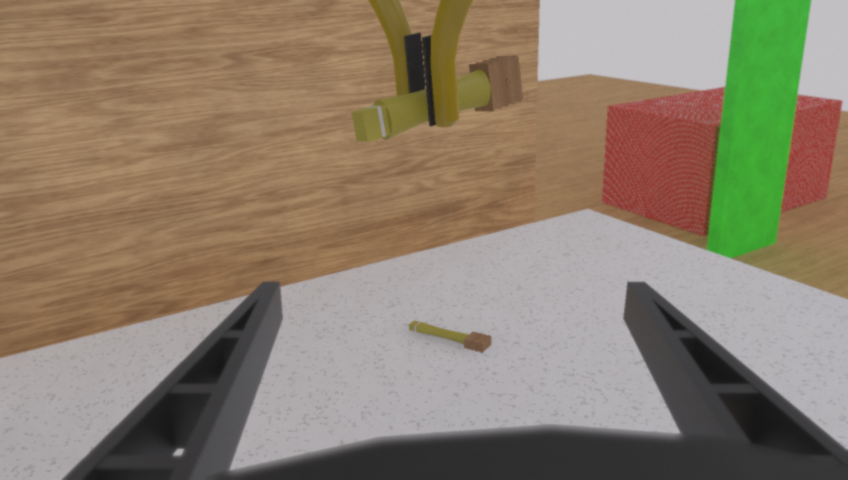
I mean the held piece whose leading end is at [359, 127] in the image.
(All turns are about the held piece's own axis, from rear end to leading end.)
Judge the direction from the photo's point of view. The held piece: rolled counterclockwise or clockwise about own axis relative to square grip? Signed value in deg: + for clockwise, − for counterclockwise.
-6
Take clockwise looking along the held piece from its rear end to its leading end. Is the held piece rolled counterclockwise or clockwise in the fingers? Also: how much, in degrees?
Clockwise, 6 deg
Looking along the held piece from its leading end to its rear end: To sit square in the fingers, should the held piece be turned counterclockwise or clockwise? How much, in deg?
Clockwise, 6 deg
